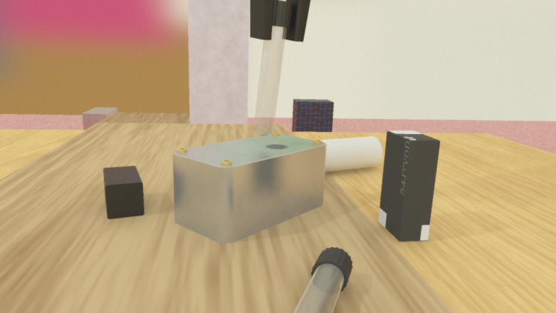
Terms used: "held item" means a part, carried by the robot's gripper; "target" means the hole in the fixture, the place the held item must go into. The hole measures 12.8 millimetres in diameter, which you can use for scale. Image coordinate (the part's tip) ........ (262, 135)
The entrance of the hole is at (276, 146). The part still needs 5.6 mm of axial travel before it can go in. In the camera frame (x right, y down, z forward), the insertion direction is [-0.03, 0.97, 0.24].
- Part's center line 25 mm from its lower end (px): (268, 90)
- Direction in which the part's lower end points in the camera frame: [-0.13, 0.95, 0.28]
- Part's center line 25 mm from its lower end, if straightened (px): (263, 90)
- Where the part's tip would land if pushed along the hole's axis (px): (262, 145)
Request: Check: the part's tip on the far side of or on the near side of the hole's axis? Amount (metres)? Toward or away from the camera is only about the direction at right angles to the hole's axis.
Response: Hard to tell from this view: probably between 0.001 m to the near side and 0.010 m to the far side. A closer look or another angle would help.
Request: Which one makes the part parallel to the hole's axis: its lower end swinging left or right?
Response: Right
